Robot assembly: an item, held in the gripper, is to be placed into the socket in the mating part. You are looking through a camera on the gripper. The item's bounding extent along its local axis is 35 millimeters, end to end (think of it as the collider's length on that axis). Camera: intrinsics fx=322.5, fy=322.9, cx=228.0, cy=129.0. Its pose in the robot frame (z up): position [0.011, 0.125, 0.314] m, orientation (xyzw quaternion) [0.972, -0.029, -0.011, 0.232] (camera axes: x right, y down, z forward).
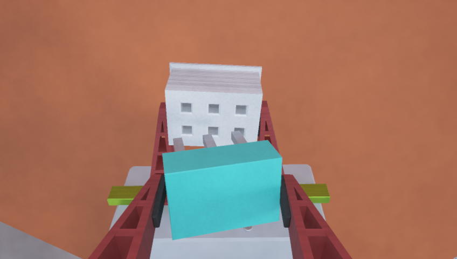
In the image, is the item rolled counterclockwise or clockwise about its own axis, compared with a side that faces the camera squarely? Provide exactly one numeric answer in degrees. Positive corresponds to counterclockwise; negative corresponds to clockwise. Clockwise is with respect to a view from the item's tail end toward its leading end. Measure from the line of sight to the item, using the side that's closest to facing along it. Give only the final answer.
-16.2
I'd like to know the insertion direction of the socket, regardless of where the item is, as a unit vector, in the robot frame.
[0.00, 0.15, -0.99]
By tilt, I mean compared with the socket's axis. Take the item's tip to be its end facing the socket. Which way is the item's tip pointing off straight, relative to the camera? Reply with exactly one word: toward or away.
away
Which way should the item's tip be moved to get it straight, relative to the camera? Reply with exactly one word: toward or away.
toward
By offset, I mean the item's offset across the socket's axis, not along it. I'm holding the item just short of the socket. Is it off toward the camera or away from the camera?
It's off away from the camera.
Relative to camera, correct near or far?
Near
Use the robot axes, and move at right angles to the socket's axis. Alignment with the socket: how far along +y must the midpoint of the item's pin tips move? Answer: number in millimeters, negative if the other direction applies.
5.1
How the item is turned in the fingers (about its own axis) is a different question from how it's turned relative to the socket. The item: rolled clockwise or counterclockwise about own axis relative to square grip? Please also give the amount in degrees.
1.5° counterclockwise
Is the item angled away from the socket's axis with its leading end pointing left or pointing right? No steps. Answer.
left
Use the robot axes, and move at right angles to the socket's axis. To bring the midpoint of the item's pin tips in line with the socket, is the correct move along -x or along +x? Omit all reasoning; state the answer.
+x
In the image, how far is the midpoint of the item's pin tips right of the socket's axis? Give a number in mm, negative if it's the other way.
-1.4
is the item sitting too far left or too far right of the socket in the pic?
too far left
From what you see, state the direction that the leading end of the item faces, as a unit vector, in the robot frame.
[-0.24, -0.05, -0.97]
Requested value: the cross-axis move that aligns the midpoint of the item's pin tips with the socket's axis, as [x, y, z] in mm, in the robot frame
[2.2, 5.1, 0.8]
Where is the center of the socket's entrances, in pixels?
[213, 121]
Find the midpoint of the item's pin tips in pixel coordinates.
[207, 151]
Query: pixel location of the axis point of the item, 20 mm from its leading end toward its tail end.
[217, 175]
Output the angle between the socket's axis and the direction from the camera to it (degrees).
34.0
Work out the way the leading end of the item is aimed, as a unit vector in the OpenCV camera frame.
[-0.23, -0.38, 0.90]
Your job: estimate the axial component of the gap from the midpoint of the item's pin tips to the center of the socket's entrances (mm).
15.0
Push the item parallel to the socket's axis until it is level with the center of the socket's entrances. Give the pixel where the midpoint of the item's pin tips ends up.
[209, 130]
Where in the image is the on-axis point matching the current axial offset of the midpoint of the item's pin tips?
[211, 141]
